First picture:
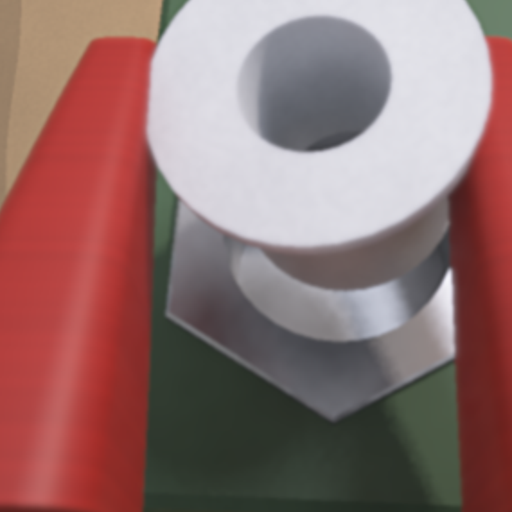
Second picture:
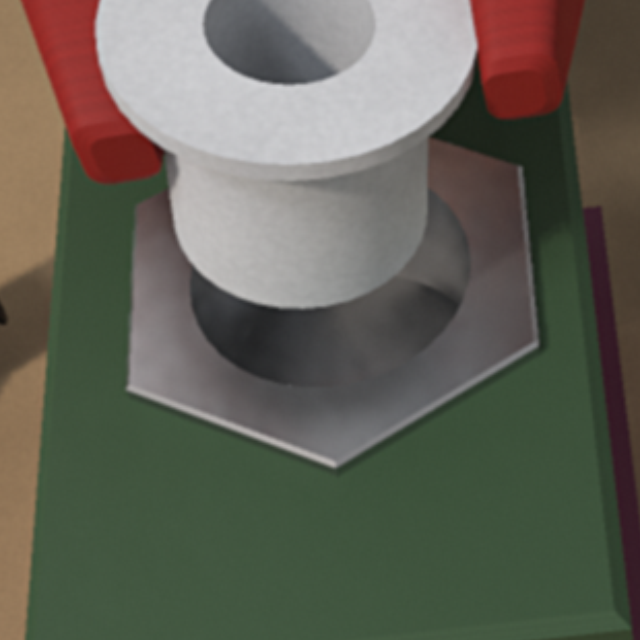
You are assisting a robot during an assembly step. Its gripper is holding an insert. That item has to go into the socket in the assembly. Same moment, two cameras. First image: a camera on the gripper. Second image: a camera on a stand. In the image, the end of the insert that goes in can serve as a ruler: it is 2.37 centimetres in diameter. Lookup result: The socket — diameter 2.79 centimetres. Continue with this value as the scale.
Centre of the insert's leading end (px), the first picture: (348,189)
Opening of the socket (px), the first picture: (339,227)
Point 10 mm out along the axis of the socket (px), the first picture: (338,193)
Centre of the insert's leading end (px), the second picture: (301,209)
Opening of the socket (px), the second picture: (330,271)
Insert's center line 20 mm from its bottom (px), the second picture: (292,61)
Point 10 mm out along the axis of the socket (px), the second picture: (313,207)
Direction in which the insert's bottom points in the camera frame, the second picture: [-0.11, 0.58, 0.80]
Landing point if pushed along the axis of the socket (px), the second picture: (319,275)
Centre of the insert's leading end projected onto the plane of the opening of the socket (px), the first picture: (348,224)
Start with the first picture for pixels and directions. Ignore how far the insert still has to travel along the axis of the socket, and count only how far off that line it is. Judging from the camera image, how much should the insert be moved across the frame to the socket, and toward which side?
1 mm toward the left
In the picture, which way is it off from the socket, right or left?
right
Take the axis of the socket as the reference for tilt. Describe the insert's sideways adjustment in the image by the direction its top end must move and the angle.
Right, 7°
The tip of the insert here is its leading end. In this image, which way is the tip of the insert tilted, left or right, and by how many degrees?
Right, 7 degrees
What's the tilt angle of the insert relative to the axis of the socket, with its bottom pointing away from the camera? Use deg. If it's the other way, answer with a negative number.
0
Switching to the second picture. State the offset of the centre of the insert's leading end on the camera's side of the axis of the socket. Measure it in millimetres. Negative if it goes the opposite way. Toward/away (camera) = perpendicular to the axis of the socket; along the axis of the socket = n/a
0
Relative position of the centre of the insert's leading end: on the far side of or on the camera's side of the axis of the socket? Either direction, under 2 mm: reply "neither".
neither
